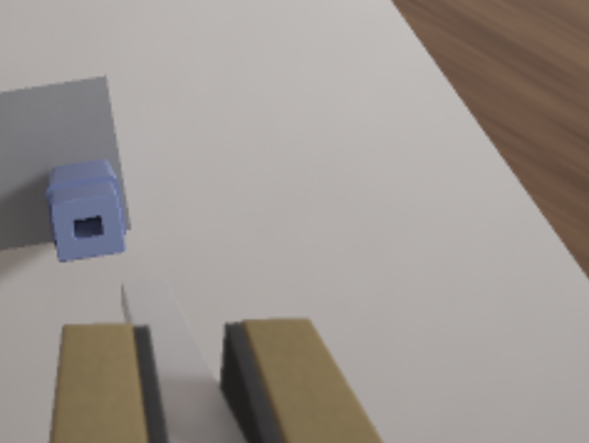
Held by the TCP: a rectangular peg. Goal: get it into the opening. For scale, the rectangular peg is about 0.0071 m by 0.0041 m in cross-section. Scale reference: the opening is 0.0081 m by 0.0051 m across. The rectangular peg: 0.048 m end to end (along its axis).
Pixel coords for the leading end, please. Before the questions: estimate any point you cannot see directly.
(144, 294)
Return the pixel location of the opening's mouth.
(87, 228)
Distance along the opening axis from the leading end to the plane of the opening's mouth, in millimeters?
Can't tell exactly from nearly end-on: roughly 64 to 82 mm. A side view would settle it.
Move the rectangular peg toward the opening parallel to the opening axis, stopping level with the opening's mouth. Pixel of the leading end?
(111, 200)
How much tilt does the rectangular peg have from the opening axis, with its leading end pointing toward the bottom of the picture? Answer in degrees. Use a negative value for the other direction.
0
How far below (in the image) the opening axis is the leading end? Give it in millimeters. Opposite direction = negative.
-7
